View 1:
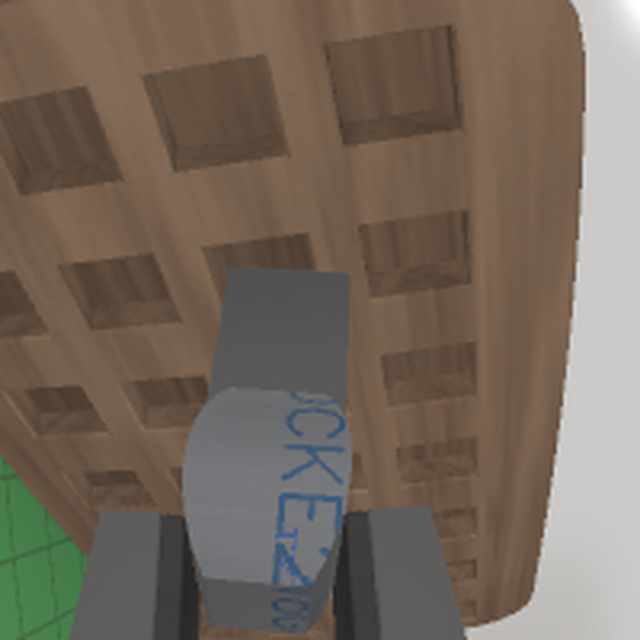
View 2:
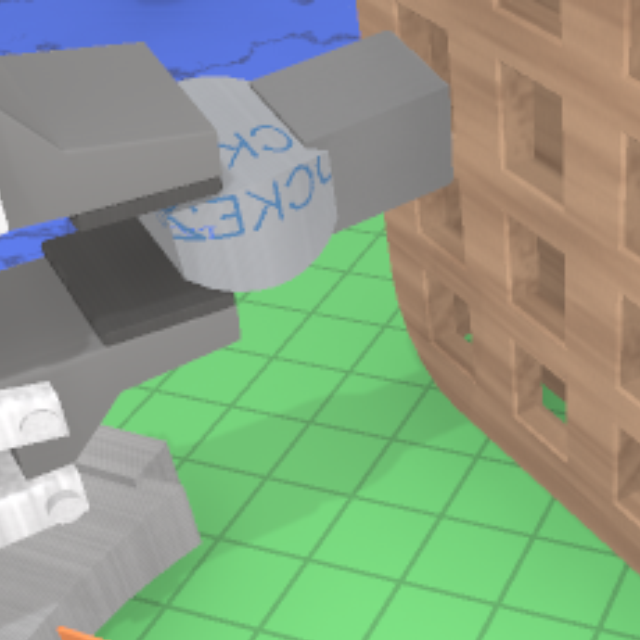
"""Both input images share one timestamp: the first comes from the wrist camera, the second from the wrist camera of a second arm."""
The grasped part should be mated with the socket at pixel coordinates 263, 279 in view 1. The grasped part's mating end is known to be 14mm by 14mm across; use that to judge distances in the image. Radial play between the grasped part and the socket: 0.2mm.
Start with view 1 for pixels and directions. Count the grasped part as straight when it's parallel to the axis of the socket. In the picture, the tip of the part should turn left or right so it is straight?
left

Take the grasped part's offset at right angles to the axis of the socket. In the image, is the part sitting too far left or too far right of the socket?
Right

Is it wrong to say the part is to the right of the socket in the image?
No

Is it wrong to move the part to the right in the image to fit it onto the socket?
Yes

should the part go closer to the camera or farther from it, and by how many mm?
farther from the camera, 7.6 mm

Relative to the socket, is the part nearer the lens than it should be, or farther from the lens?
Nearer

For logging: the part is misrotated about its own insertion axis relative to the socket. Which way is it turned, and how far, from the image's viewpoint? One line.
clockwise 11 degrees

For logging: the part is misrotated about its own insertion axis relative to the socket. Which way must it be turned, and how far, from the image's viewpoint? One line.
counterclockwise 11 degrees

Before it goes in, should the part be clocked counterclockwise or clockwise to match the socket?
counterclockwise
